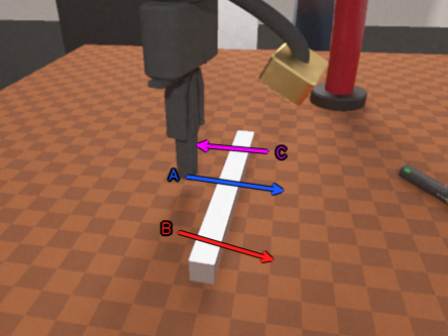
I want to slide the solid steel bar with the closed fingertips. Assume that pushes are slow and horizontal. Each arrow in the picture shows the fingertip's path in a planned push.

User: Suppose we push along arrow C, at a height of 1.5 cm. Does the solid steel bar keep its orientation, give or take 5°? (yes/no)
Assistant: no

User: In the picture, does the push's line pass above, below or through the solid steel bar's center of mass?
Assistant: Above it

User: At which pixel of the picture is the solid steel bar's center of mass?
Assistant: (228, 189)
